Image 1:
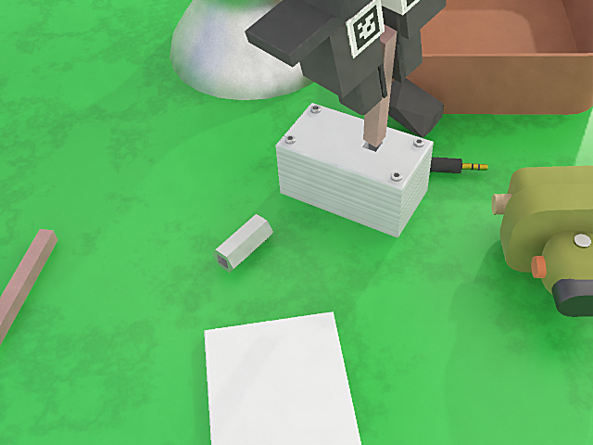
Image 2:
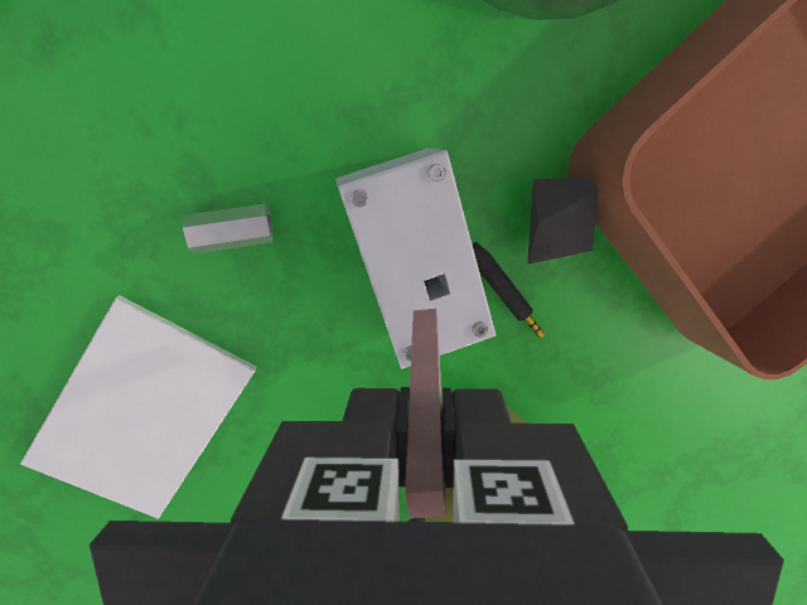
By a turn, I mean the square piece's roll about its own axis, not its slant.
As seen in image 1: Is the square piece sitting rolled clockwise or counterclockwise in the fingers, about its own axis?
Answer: counterclockwise
